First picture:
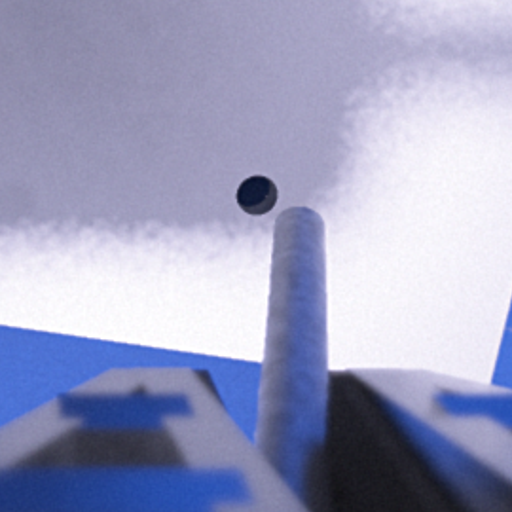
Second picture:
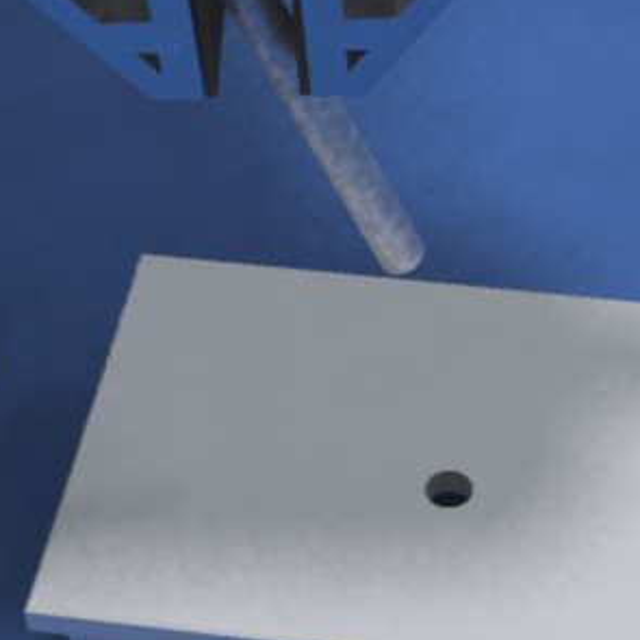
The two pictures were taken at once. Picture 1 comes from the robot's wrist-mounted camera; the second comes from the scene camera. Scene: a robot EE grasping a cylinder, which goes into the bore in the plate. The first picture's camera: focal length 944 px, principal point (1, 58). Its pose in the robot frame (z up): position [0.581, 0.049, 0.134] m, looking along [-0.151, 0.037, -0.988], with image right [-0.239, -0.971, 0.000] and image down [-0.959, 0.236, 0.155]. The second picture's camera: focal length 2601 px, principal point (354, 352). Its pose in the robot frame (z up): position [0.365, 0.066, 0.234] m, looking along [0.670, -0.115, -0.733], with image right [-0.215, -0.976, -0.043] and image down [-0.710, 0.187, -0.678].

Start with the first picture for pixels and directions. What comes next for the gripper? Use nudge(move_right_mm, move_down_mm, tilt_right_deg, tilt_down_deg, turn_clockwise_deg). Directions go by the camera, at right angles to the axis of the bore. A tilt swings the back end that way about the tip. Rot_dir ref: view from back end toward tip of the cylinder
nudge(4.2, 5.9, 18, -8, 0)
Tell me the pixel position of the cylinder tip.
(299, 229)
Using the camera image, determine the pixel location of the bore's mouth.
(257, 195)
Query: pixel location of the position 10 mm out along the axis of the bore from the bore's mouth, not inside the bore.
(280, 221)
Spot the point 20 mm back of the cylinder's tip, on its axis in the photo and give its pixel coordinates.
(295, 348)
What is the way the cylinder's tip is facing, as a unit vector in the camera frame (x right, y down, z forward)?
[0.30, -0.28, 0.91]
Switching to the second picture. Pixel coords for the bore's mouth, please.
(448, 489)
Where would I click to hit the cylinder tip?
(402, 255)
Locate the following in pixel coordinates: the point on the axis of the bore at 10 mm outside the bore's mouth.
(447, 427)
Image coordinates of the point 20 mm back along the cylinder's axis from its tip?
(331, 134)
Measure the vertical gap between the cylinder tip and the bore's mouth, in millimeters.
29.6
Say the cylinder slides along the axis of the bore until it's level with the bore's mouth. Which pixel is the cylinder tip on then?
(410, 447)
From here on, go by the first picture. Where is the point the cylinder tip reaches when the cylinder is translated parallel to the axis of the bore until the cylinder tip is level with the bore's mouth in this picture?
(225, 149)
